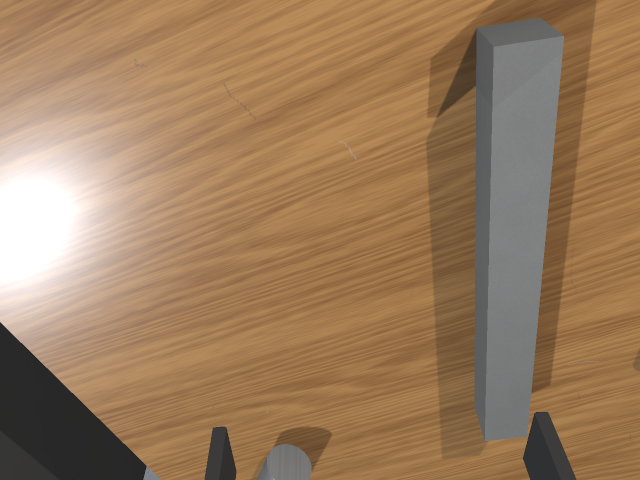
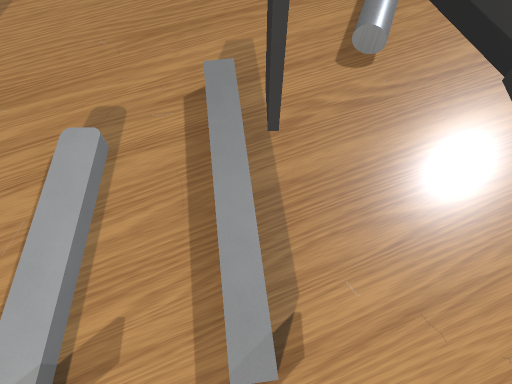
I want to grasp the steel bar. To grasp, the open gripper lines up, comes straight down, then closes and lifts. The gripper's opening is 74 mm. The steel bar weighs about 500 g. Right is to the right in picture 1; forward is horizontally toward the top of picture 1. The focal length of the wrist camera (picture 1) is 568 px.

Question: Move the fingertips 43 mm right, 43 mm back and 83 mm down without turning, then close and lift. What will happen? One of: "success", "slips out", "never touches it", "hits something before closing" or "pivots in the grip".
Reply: success
